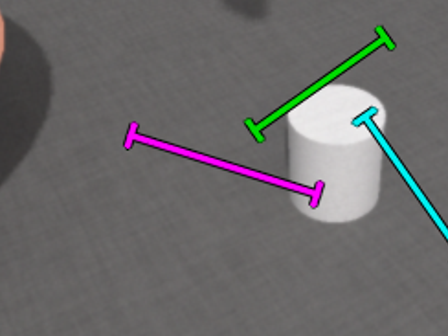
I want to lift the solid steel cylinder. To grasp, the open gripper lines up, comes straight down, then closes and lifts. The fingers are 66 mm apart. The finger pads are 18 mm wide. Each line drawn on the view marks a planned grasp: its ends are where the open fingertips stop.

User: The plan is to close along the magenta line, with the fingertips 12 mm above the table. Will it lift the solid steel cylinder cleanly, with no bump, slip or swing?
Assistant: No.
